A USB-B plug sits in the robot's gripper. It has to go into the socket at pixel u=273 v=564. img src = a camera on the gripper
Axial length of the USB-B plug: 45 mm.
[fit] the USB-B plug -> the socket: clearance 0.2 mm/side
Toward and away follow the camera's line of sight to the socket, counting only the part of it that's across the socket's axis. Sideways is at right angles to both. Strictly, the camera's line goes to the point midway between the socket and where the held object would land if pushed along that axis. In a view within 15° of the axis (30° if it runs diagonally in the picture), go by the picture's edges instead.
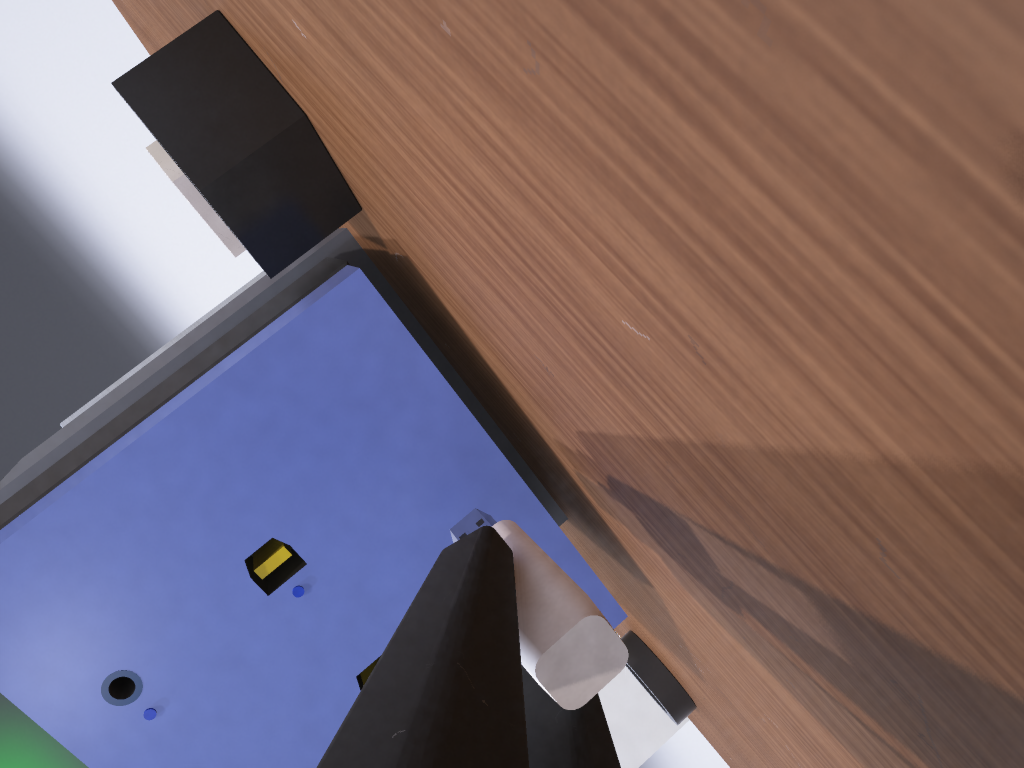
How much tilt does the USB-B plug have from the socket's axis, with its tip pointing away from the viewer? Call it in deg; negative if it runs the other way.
-1.5
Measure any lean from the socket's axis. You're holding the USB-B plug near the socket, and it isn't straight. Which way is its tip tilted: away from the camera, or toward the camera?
toward
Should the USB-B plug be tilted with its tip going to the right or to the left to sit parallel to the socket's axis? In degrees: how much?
0.6° right
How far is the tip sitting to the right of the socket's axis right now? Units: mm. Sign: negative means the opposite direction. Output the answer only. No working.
33
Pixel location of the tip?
[474, 533]
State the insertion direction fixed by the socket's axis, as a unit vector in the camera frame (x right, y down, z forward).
[-0.31, -0.17, 0.93]
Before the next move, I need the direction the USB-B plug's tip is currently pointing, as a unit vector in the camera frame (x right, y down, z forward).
[-0.33, -0.19, 0.92]
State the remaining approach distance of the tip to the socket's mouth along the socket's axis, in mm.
11 mm
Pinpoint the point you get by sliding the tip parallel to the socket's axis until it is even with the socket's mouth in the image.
[458, 513]
